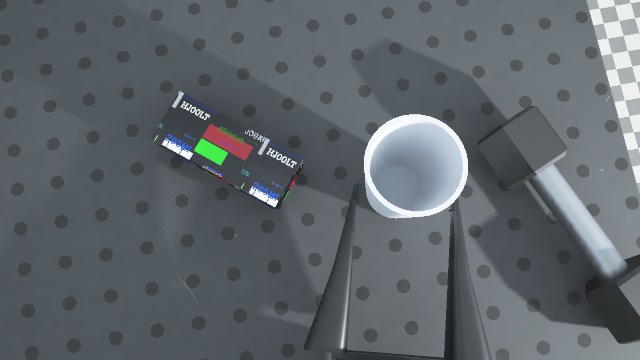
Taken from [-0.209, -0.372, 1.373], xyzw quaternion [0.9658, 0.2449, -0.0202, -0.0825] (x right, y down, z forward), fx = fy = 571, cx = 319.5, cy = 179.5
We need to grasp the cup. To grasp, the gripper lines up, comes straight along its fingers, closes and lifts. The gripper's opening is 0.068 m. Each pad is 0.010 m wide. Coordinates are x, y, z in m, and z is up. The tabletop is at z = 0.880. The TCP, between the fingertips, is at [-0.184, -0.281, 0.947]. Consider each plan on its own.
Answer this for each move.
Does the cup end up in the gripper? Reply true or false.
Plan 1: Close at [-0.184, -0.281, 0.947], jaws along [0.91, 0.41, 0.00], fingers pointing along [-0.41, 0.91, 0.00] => true
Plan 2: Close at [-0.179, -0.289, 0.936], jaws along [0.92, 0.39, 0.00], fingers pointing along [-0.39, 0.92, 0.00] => false
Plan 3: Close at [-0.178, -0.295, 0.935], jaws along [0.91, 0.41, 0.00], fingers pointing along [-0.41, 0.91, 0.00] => false
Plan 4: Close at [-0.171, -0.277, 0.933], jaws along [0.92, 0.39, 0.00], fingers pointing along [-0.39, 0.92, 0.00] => false
